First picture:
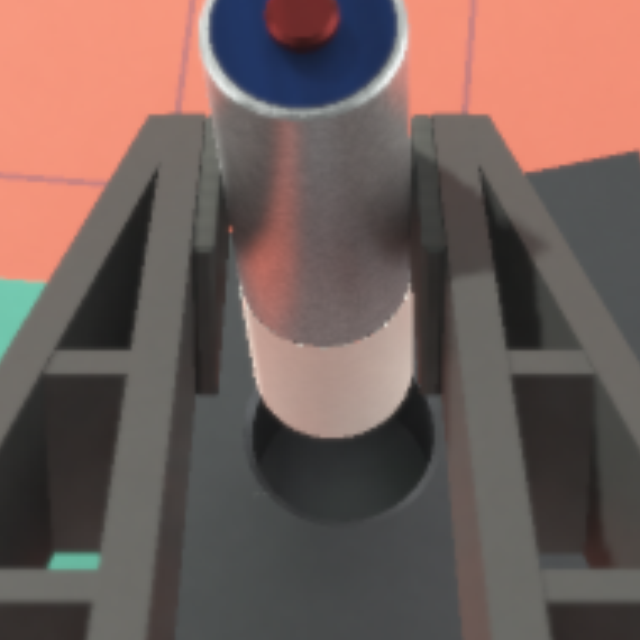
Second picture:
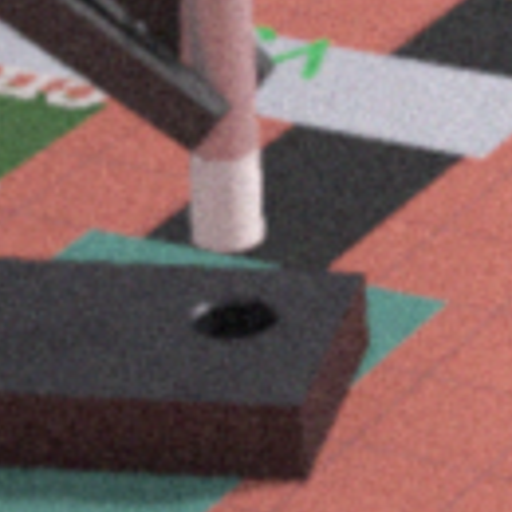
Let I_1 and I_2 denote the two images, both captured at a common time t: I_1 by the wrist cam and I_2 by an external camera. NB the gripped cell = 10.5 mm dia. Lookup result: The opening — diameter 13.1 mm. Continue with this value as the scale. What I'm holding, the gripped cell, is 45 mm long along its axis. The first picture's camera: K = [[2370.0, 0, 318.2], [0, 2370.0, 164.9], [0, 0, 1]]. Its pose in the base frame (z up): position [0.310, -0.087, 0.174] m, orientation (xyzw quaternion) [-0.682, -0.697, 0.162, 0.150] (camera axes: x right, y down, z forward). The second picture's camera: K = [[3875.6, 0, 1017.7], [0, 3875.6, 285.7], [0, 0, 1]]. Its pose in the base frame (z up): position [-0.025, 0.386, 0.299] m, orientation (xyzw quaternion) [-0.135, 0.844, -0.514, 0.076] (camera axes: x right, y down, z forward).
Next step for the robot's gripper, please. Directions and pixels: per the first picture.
It's lined up and straight, so push it straight in.
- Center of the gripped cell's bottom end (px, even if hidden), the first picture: [333, 365]
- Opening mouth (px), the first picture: [343, 430]
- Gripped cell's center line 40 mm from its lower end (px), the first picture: [306, 64]
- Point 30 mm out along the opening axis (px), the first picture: [341, 265]
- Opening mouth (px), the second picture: [234, 318]
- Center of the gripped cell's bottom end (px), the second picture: [227, 238]
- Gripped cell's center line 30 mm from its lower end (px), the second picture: [219, 60]
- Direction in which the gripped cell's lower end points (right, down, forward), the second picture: [-0.05, 0.89, 0.44]
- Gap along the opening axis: 14 mm
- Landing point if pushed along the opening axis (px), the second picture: [234, 316]
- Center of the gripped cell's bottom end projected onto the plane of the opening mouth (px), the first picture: [334, 433]
